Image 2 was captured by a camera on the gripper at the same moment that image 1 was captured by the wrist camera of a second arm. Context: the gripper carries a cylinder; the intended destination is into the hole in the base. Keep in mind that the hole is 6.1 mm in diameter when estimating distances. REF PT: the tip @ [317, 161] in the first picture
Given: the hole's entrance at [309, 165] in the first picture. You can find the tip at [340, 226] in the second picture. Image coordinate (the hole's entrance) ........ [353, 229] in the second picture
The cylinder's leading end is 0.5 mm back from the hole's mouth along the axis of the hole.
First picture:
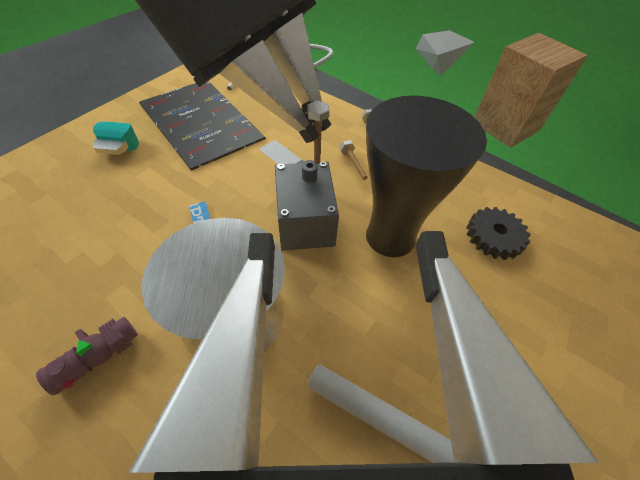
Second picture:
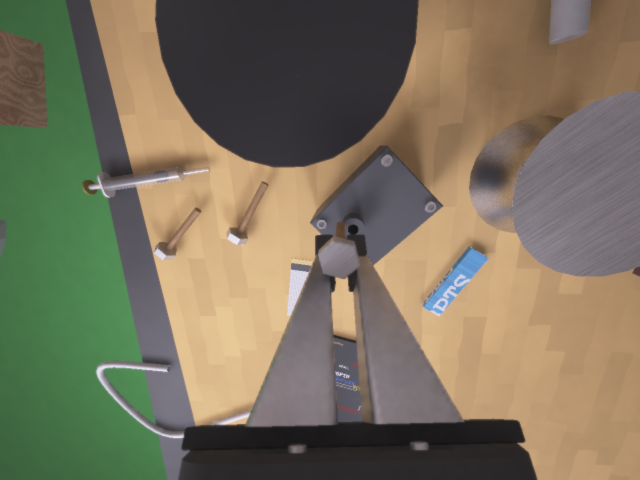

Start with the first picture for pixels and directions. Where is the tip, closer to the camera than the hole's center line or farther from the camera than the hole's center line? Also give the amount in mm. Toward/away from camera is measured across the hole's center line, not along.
Farther, 4.1 mm
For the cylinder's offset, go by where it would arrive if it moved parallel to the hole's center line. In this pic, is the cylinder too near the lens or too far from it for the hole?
Too far
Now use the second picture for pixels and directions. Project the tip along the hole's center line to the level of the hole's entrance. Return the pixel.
[340, 225]
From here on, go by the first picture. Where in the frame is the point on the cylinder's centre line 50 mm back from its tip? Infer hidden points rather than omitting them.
[318, 107]
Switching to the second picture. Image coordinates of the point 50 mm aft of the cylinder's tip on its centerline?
[338, 260]
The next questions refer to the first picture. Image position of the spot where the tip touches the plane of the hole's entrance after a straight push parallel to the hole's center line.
[317, 162]
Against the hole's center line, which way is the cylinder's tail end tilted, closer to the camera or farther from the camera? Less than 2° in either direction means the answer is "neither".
neither
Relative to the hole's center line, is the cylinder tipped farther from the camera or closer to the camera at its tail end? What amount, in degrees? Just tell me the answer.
Closer, 0.7°
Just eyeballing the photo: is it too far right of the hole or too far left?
It's too far right.
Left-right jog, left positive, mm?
5.9 mm
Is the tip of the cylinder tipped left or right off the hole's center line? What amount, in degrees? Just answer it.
Right, 0.5°
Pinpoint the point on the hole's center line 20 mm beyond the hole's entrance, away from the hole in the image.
[310, 145]
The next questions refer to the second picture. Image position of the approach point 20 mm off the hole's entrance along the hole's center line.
[353, 240]
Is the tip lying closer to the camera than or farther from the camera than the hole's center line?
Closer
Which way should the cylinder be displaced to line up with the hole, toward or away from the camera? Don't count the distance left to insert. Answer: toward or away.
away
